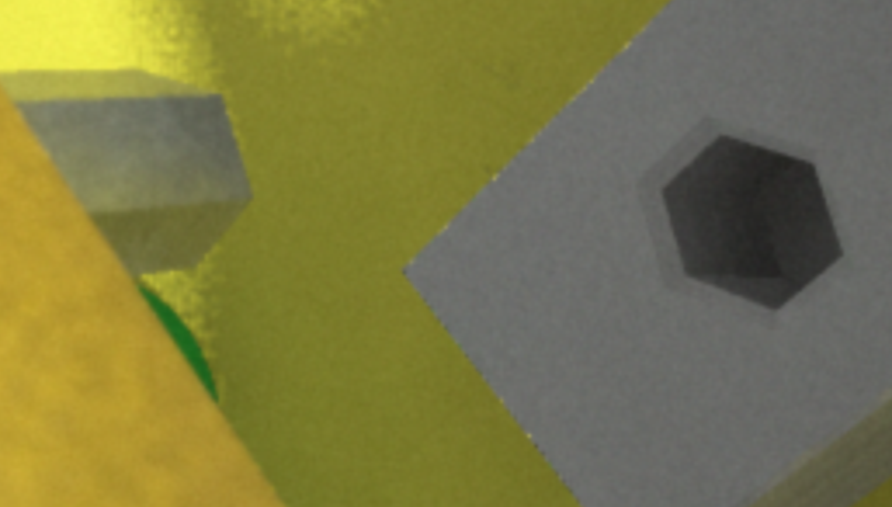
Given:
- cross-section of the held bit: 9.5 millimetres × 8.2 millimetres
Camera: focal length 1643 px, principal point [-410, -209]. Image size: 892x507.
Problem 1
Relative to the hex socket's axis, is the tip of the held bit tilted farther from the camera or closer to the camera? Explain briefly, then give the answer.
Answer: If it were straight, the held bit would be seen about 43° from end-on
It's seen about 37° from end-on
Its tail end leans 43 - 37 = 6° closer to the camera, so its tip points farther from the camera
Answer: Farther
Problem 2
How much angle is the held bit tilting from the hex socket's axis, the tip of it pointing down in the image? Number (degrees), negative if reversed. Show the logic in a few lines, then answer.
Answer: Tip at [172, 165]
10 mm back along its center line: [30, 175]
If it were straight, that would be at [10, 155]
The difference has a component of 18.9 px down in the image
At about 23.03 px/mm, that's 18.9 / 23.03 = 0.8 mm
Its tail end leans asin(0.8 / 10) = 5° that way, so its tip points up in the image
Answer: -5
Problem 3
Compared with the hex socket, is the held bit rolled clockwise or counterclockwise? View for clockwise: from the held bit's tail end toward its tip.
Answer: Counterclockwise
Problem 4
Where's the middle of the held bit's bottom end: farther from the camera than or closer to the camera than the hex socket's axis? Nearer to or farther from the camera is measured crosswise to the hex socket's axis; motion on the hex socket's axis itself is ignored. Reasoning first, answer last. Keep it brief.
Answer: Tip at [172, 165], hex socket at [739, 220]
Gap along the axis ≈ 44.7 mm
Pushed straight in, it lands at [720, 199]
Its miss has a component of 17.1 px farther from the camera
Scale that way ≈ 18.04 px/mm
Offset = 17.1 / 18.04 = 0.9 mm
Answer: Farther
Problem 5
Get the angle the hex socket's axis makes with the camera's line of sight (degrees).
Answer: 28
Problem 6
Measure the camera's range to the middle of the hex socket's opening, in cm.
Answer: 12.1 cm
